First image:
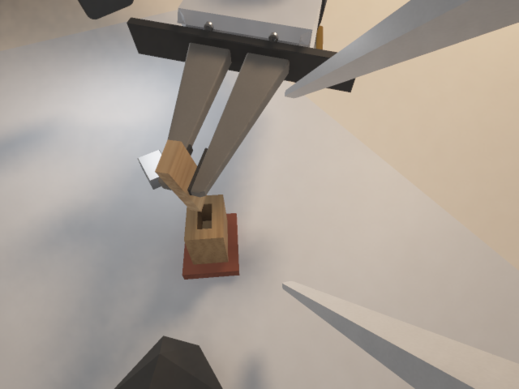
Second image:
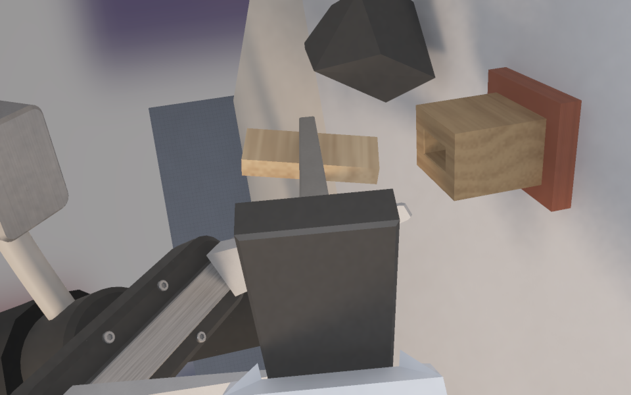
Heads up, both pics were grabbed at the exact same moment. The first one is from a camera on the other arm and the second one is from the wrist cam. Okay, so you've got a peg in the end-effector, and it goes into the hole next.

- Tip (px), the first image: [200, 197]
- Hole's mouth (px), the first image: [204, 216]
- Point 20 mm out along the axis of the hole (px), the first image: [198, 191]
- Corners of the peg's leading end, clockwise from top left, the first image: [198, 183], [209, 185], [201, 211], [190, 209]
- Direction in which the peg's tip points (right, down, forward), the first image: [0.14, 0.41, 0.90]
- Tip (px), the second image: [377, 160]
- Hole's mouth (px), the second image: [434, 150]
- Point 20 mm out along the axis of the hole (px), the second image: [365, 162]
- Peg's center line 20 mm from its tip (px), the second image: [305, 155]
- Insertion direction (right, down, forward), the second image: [0.97, -0.17, 0.17]
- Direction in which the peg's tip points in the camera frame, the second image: [1.00, 0.07, 0.02]
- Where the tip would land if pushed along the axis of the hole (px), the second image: [432, 150]
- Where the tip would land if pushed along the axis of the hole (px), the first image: [205, 217]

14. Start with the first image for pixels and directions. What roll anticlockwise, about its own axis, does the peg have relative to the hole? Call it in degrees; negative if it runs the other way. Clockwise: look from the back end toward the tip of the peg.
-19

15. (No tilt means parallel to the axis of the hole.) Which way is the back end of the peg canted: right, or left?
It's canted left.

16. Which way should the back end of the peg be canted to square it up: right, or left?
It should be canted right.

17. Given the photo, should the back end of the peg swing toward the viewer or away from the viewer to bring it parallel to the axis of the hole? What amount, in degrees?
11 degrees away

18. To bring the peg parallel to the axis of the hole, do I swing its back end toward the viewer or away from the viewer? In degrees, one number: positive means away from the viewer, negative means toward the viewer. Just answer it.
11

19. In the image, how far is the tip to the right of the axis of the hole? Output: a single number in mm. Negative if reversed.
0.1

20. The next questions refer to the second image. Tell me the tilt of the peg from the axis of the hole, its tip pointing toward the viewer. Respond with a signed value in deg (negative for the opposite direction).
9

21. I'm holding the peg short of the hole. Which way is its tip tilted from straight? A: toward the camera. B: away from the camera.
A
